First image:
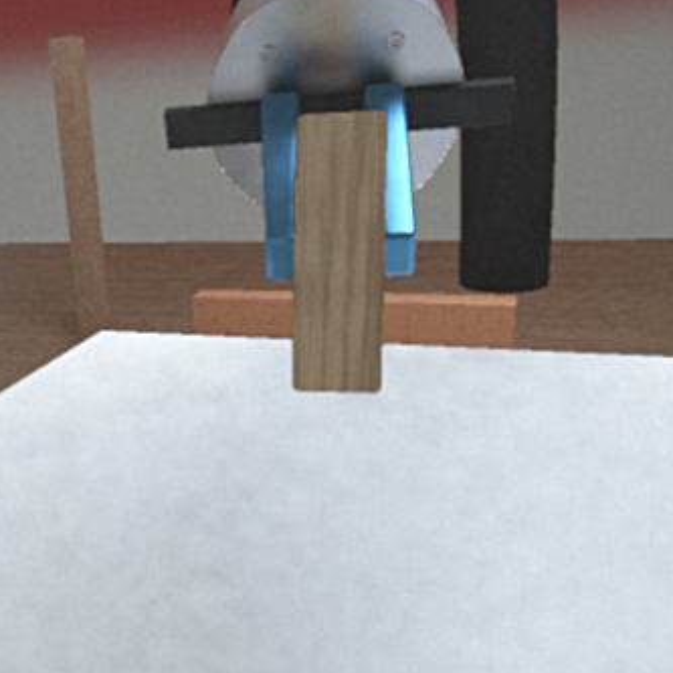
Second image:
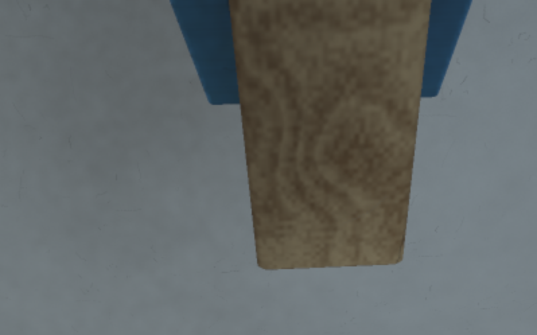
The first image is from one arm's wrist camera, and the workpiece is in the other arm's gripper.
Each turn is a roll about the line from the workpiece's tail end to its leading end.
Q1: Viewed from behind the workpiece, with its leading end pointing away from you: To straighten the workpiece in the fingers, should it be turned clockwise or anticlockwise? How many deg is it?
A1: 2.2° clockwise
